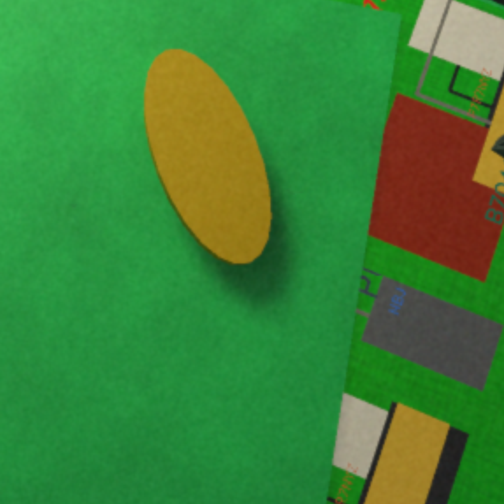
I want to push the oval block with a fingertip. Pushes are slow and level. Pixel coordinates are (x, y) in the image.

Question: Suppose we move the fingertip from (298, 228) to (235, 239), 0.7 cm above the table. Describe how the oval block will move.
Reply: It slides, and turns clockwise by about 15° (seen from above).
